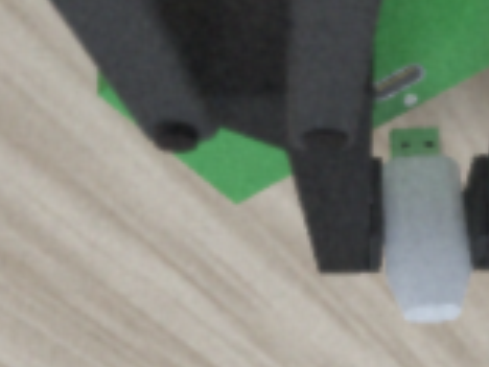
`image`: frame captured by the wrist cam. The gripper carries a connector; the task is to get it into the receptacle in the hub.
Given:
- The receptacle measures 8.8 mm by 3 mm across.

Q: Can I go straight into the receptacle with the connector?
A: Not yet. Tilt the connector's back end 4 degrees to the right and 6 degrees toward the viewer, pivoting on its tip. Twist it 33 degrees anticlockwise, as seen from its back end. Move the connector 1.5 mm to the left and 3.4 mm toward the viewer. Then guide it straight in.
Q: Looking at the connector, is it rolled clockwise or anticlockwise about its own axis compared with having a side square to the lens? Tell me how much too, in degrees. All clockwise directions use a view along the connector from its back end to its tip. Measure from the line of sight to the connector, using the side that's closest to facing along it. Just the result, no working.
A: clockwise, 7 degrees
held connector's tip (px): (414, 131)
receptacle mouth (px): (396, 82)
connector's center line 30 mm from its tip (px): (431, 304)
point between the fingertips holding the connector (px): (421, 233)
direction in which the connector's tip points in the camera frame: [-0.06, -0.94, 0.34]
